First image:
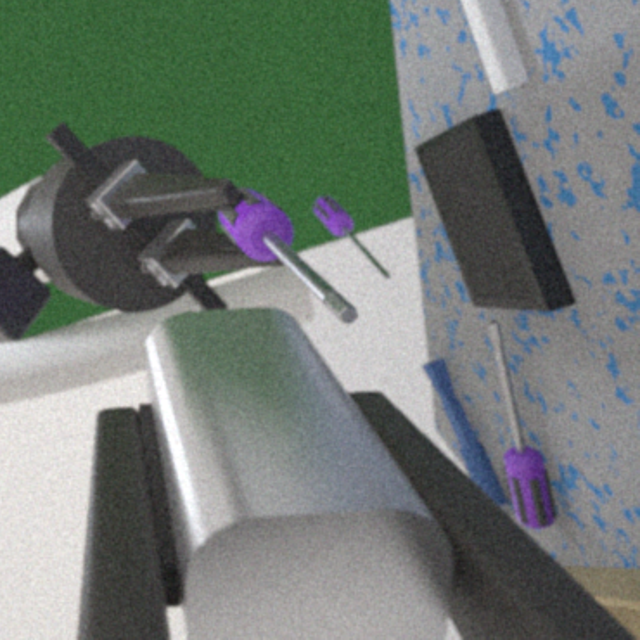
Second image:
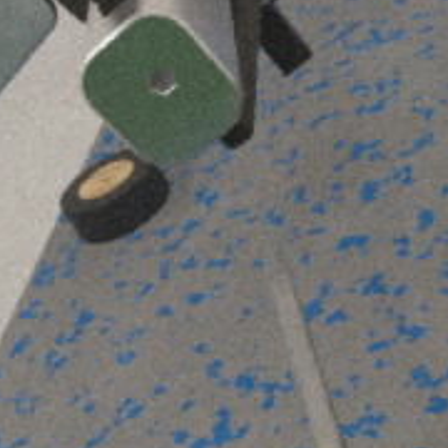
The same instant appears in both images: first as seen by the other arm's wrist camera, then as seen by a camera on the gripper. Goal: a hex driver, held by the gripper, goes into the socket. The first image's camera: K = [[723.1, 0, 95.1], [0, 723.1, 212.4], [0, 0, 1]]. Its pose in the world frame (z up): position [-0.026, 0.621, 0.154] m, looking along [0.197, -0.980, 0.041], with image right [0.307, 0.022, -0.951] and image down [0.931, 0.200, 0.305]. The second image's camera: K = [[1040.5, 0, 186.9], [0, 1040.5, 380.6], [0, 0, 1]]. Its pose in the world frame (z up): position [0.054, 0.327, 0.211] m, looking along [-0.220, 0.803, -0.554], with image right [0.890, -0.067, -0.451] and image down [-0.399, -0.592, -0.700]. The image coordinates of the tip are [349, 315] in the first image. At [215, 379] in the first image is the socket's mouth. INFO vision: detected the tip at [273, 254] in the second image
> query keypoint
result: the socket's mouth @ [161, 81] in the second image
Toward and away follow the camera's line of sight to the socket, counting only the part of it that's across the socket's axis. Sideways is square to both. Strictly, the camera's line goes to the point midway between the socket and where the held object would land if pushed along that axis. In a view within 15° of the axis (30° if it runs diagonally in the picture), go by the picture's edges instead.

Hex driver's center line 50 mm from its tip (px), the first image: [284, 252]
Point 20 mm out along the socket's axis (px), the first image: [197, 329]
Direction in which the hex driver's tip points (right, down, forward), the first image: [0.00, 0.20, -0.98]
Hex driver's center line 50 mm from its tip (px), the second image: [328, 438]
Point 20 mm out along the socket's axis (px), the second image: [162, 132]
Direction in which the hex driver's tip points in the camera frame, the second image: [-0.09, -0.60, 0.79]
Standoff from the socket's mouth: 20 mm
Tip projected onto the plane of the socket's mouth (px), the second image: [264, 197]
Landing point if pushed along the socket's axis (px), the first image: [390, 363]

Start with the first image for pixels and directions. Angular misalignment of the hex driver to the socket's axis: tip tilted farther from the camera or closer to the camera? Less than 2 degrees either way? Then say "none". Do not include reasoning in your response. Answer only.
Closer

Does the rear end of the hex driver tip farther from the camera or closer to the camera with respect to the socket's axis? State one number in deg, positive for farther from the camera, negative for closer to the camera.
4

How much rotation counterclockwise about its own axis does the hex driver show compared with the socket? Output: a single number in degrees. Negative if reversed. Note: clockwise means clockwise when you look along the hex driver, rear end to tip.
-15

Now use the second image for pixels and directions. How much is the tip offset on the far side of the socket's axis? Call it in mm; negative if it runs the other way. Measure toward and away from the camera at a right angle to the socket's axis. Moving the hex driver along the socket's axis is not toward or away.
25

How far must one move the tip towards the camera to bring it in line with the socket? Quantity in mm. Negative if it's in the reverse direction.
25

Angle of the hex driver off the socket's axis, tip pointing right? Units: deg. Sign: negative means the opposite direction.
-4

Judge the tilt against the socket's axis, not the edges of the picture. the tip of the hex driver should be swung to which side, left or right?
right
